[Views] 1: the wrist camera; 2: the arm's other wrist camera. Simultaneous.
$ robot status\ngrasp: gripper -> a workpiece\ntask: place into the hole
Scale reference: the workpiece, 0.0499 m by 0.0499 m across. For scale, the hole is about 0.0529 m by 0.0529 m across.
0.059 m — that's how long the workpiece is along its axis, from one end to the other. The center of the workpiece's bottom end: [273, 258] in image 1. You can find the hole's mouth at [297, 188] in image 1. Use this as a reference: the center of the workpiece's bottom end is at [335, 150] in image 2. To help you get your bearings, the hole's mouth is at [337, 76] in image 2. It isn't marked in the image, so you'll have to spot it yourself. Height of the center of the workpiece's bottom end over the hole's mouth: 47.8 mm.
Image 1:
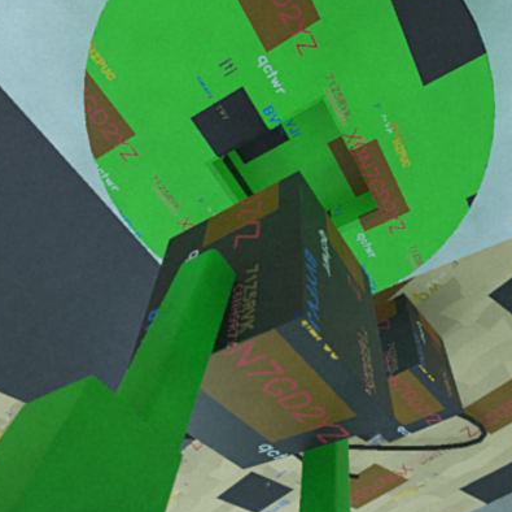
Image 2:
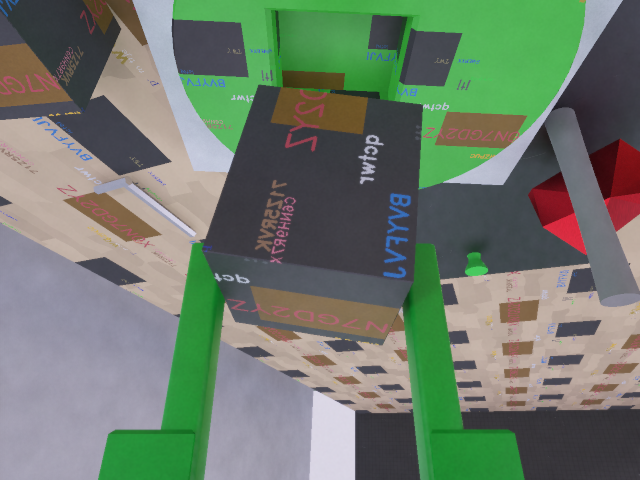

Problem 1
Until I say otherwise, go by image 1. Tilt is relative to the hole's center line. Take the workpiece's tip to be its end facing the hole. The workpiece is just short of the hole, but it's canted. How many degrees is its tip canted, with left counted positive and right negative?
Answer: +4°
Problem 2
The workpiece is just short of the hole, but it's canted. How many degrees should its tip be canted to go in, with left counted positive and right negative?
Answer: -4°
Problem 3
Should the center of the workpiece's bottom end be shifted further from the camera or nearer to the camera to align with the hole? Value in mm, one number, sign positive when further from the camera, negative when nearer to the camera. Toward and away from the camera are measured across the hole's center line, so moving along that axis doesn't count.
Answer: -4.6
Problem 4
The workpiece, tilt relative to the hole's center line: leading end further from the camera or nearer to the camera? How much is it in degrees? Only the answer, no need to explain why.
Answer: nearer, 6°
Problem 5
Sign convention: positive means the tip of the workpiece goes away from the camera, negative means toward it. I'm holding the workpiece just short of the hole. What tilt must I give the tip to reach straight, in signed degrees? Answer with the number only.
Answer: 6
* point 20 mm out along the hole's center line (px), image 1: [295, 210]
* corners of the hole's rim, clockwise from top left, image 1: [210, 164], [323, 101], [379, 211], [277, 258]
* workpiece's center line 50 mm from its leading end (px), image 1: [268, 379]
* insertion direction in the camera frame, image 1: [0.02, -0.60, 0.80]
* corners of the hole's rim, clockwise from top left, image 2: [270, 13], [413, 20], [389, 125], [278, 120]
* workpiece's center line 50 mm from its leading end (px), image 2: [312, 278]
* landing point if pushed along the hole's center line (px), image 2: [338, 61]
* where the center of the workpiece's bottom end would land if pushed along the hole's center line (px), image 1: [283, 196]
